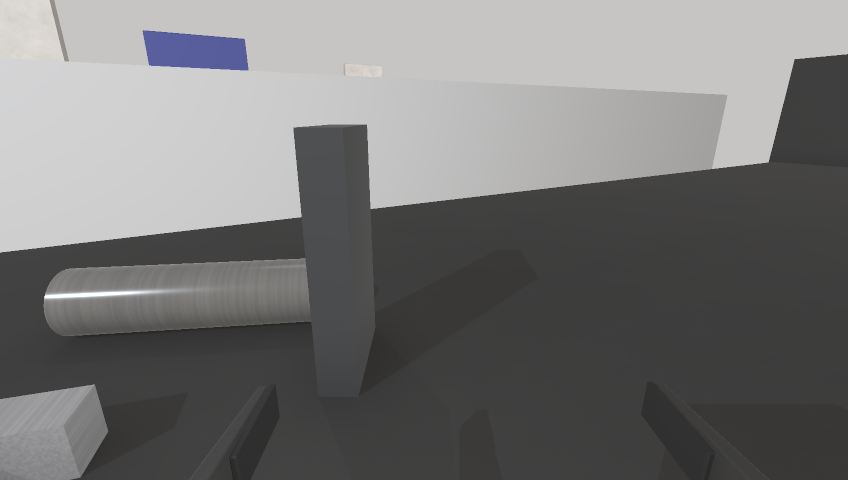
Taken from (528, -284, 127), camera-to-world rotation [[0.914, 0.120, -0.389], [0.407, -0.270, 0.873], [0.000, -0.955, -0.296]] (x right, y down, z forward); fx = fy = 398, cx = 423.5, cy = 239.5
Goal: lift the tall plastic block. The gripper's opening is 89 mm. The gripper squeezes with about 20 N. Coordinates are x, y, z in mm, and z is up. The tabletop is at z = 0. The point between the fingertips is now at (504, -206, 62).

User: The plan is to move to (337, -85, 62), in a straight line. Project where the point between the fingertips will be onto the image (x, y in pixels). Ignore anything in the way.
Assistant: (284, 219)

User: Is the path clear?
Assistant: No.

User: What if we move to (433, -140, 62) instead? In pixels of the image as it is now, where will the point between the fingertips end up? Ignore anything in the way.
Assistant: (360, 267)

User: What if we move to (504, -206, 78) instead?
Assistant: (463, 339)

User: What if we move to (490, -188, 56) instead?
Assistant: (436, 365)

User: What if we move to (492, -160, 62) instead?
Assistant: (471, 308)
